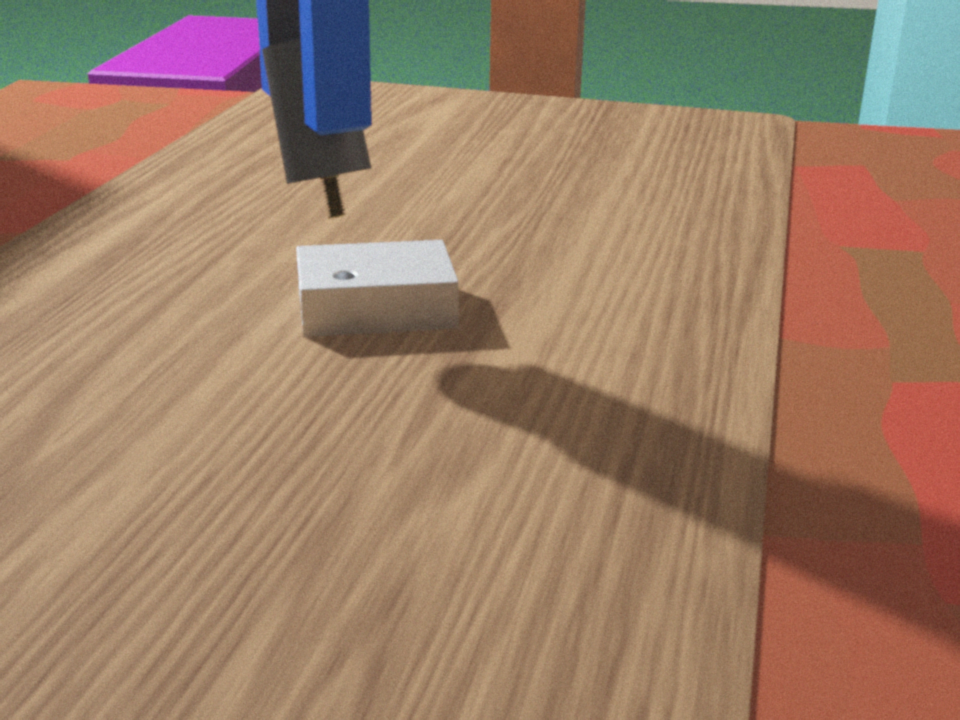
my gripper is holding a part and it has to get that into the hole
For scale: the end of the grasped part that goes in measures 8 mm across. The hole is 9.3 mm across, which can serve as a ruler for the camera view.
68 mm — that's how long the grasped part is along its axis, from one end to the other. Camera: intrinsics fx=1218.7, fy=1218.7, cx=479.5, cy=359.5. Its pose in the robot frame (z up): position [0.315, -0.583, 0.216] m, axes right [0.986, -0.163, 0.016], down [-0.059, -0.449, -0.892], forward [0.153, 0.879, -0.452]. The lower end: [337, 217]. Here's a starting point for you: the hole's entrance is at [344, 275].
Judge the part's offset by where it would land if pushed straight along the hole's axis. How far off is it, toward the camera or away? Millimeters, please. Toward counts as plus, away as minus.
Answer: +4.7 mm
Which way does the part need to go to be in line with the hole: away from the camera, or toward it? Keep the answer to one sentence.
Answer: It needs to go away from the camera.
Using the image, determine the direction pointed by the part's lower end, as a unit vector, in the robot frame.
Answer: [0.14, -0.32, -0.94]
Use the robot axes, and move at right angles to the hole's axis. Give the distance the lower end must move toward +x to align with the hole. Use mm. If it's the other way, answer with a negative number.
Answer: 2.2
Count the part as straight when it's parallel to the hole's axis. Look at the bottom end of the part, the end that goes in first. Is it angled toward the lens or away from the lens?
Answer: toward
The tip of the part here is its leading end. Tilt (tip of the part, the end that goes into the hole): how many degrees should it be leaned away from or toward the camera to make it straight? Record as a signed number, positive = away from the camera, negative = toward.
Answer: 18°
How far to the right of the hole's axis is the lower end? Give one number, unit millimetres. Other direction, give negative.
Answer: -1.9
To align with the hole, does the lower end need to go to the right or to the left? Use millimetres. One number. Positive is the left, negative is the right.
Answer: -1.9
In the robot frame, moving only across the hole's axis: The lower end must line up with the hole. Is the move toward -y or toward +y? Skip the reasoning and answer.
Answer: +y
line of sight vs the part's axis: 88 deg
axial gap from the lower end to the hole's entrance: 26.8 mm
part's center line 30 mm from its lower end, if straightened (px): [334, 143]
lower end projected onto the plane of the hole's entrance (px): [340, 279]
